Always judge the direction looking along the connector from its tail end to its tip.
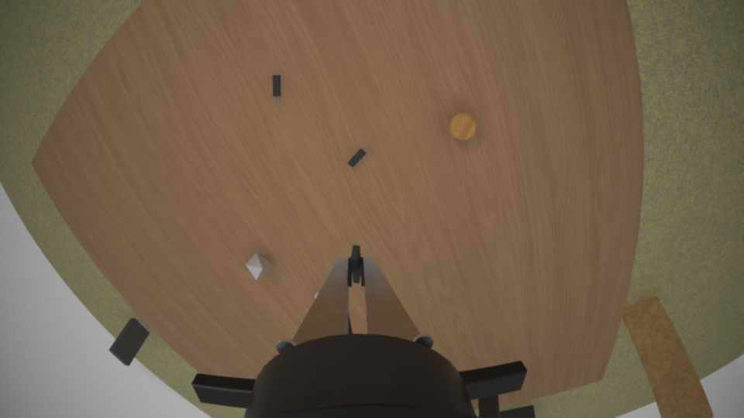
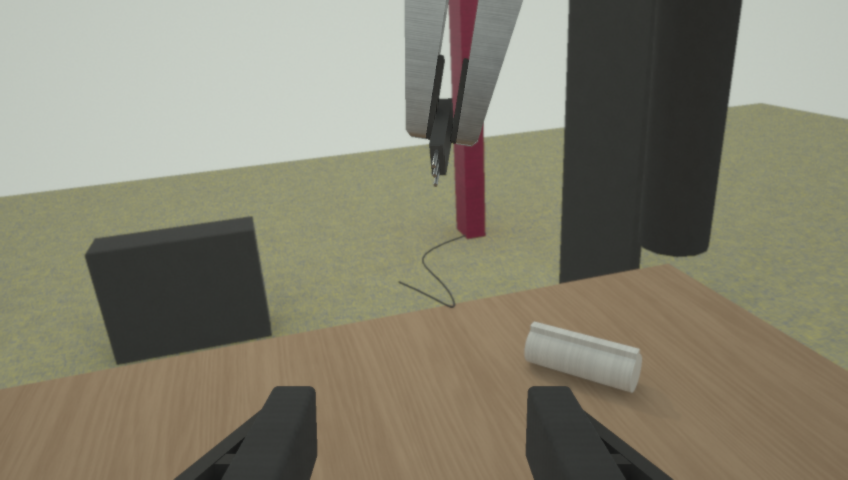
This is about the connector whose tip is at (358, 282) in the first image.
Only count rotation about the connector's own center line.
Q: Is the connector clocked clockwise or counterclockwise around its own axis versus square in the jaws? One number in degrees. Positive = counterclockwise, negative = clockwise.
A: -11
